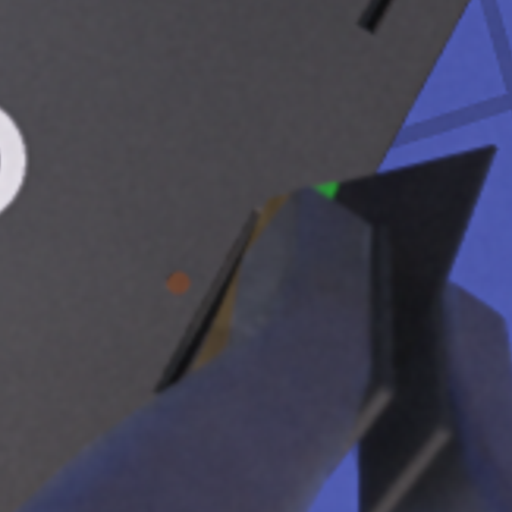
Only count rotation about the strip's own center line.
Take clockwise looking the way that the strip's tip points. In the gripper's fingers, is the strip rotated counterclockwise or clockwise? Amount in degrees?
7° counterclockwise
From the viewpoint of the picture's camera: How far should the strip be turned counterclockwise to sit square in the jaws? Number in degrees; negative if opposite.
-7
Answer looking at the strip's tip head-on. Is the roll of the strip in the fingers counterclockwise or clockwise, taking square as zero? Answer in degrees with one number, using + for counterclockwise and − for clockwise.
-7
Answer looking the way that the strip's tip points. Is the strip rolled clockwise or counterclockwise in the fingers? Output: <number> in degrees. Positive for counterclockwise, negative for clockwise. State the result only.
7
